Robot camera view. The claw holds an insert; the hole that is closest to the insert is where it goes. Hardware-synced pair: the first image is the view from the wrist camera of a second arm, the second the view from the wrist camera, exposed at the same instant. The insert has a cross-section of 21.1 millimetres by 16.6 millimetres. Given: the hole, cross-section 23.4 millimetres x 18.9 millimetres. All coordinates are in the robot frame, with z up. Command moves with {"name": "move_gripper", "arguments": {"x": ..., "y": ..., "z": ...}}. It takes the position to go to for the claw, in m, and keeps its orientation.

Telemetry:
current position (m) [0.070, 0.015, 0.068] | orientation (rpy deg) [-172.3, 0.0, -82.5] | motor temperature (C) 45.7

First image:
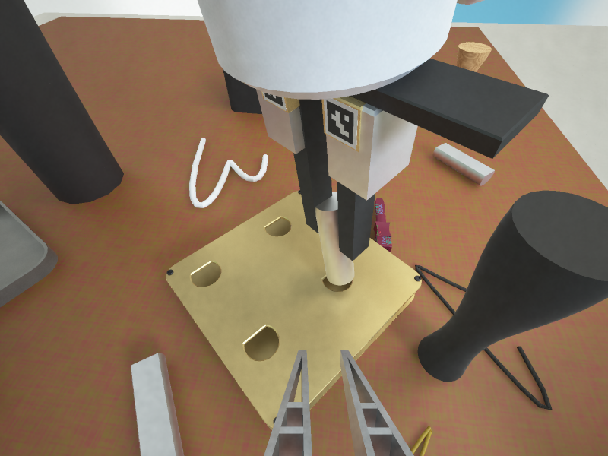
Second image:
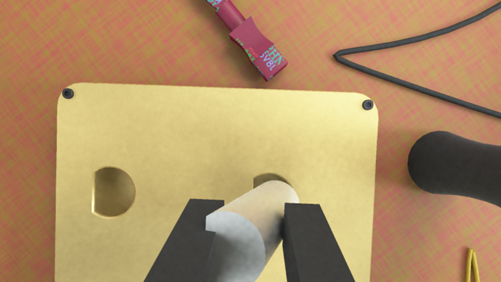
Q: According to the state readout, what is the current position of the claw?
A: [0.070, 0.015, 0.068]
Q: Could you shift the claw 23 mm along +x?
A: {"name": "move_gripper", "arguments": {"x": 0.093, "y": 0.015, "z": 0.068}}
